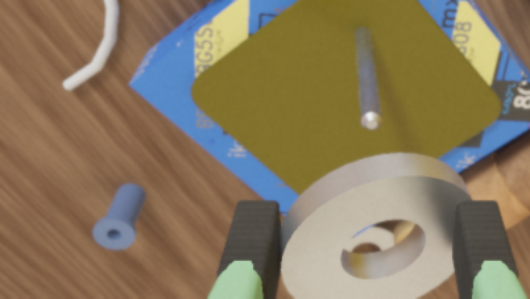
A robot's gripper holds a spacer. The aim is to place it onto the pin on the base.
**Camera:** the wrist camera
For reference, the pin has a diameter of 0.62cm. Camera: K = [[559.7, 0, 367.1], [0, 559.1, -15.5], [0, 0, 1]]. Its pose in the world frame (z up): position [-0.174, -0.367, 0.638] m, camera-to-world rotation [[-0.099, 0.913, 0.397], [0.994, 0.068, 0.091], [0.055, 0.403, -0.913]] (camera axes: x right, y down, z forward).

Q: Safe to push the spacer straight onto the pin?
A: No. Tilt the spacer's rear end 10° left and 6° closer to the camera, pivoting on its leading end. Shift the spacer 0.017 m farther from the camera. Then push it straight on.
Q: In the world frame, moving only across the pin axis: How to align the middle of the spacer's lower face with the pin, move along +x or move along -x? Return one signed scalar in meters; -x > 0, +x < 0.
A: -0.017
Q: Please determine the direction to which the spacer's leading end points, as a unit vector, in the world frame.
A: [-0.07, -0.19, -0.98]
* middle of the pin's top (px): (371, 124)
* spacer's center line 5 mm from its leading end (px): (382, 246)
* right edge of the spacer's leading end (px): (467, 200)
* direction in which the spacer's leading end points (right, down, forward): [-0.24, -0.47, 0.85]
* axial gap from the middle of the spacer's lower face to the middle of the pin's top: 0.054 m
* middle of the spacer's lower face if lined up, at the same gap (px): (387, 284)
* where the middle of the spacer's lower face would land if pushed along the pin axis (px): (363, 76)
